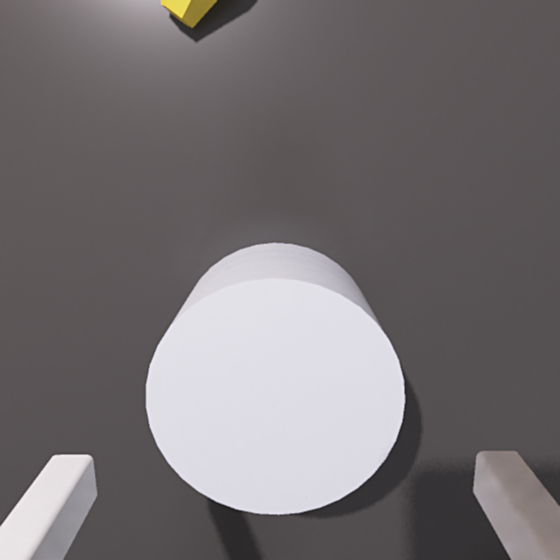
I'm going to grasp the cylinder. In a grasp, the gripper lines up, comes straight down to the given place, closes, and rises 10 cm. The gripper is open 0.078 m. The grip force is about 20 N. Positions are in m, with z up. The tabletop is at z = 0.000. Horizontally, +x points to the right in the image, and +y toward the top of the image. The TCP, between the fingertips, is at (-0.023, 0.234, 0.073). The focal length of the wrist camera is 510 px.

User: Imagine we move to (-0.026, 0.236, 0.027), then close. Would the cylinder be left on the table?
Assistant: No.

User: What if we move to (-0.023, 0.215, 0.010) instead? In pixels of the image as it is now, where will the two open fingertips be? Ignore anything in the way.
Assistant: (167, 405) and (399, 403)

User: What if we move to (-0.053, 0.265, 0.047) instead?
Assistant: (0, 294) and (322, 290)

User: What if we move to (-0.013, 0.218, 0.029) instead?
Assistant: (188, 428) and (449, 425)

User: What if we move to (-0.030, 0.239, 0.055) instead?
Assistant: (94, 410) and (420, 406)

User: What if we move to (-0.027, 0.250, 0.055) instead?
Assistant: (104, 366) and (437, 363)
